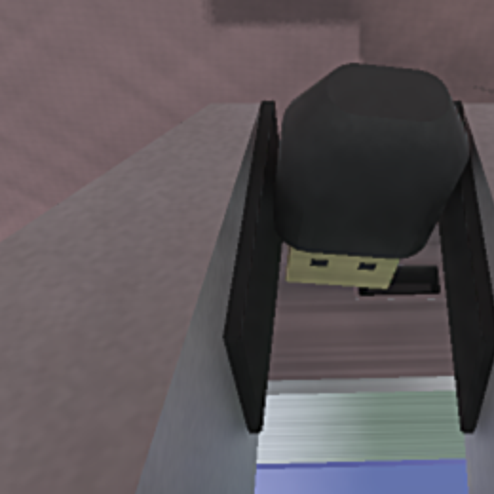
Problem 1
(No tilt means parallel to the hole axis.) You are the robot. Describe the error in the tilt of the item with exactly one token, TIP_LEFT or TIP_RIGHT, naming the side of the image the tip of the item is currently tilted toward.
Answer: TIP_LEFT
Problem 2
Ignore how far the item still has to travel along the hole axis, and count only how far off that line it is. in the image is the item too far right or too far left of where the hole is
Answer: too far left
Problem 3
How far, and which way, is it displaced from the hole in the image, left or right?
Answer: 8.1 mm left
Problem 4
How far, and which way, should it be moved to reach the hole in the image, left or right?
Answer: 8.1 mm right
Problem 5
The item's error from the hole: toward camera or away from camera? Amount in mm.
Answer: Toward camera, 11.0 mm.
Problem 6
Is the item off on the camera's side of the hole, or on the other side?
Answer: the camera's side
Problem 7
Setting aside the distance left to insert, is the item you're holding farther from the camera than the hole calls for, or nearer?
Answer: Nearer
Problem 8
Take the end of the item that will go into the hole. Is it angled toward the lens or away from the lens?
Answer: Away from the lens
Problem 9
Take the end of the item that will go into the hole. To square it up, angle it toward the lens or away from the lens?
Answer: Toward the lens
